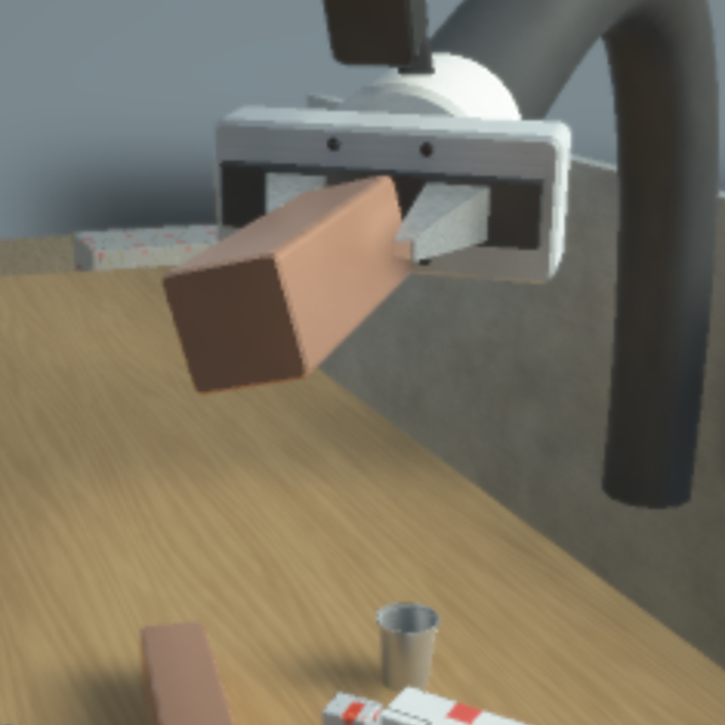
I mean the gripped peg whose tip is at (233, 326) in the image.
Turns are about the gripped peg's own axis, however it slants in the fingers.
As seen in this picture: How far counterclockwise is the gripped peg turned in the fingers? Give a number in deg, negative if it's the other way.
15.5
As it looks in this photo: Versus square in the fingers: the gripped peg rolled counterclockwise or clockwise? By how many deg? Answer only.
Counterclockwise, 15.5 degrees
